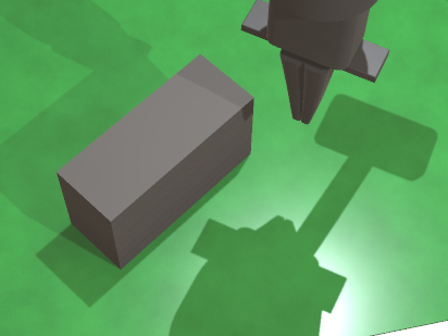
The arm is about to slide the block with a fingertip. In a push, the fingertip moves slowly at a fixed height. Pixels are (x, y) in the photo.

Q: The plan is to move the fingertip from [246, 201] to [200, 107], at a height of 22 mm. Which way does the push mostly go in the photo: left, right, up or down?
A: up

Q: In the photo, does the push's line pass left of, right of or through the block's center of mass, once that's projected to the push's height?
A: Right of it

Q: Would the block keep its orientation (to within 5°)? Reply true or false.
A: false
